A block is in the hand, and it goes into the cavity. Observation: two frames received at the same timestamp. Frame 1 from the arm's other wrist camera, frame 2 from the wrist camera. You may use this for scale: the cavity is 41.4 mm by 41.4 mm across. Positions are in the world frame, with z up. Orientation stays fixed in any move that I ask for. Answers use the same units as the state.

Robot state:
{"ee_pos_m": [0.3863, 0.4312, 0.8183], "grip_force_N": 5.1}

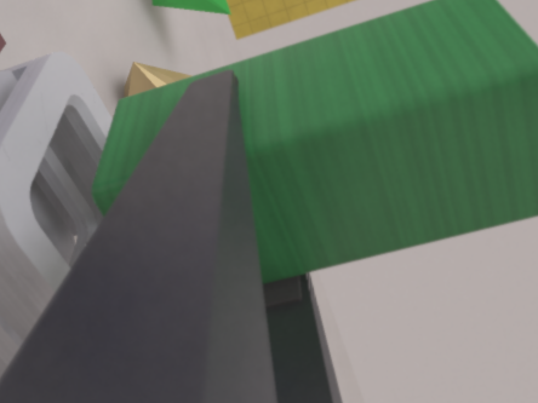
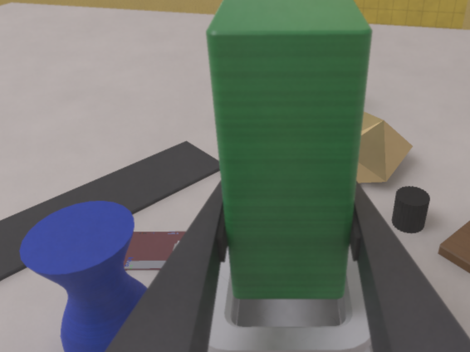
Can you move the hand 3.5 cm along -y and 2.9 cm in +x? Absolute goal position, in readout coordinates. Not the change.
[0.4153, 0.3962, 0.8183]
